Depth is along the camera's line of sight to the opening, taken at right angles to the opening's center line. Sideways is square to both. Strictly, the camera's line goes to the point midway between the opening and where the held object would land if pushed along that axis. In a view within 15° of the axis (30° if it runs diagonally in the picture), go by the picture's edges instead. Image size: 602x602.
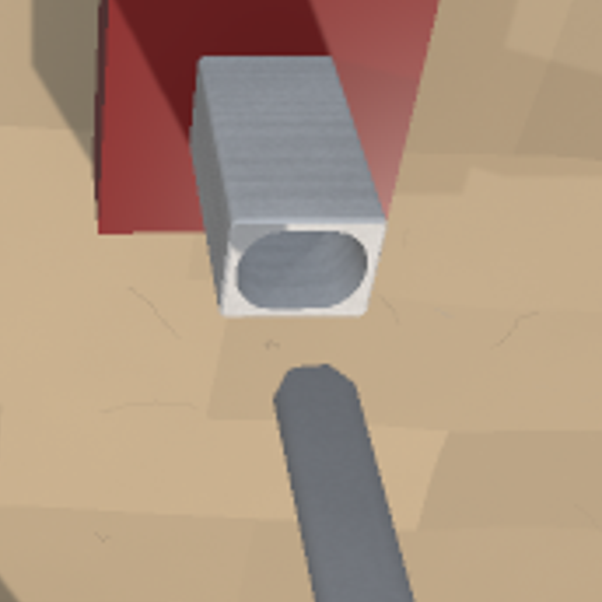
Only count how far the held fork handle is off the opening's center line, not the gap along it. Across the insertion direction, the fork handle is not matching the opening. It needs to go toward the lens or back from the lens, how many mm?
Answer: Toward the lens, 6 mm.
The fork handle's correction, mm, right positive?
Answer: 2 mm
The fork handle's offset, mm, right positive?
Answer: -2 mm
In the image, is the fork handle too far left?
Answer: Yes
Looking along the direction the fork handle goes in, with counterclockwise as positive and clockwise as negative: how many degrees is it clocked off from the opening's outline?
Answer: 6°
